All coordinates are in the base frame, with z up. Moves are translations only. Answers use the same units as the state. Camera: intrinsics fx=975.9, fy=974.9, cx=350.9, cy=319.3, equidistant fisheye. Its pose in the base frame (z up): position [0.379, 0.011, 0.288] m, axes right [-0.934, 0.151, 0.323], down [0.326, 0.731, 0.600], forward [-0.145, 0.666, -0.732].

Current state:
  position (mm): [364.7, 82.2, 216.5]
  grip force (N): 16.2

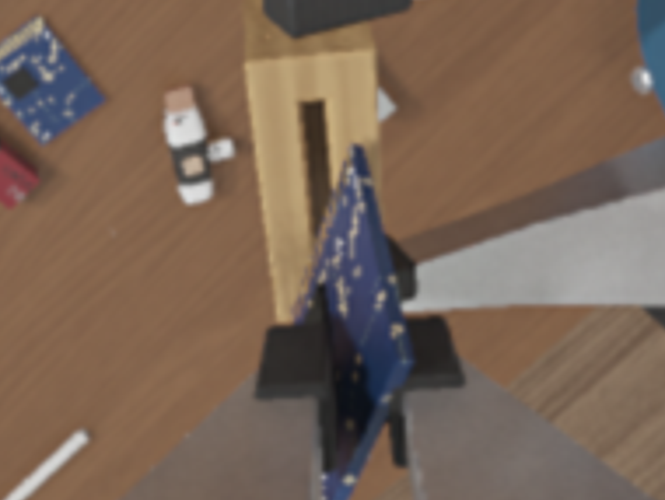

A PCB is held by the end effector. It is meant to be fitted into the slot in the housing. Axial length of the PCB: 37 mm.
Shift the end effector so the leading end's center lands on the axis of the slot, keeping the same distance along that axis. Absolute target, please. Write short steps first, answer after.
Now at [364.7, 82.2, 216.5]
Move by [-0.3, -3.0, 0.0]
x: 364.7 - 0.3 = 364.4
y: 82.2 - 3.0 = 79.2
z: 216.5 + 0.0 = 216.5
=> [364.4, 79.2, 216.5]

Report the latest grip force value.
16.2 N
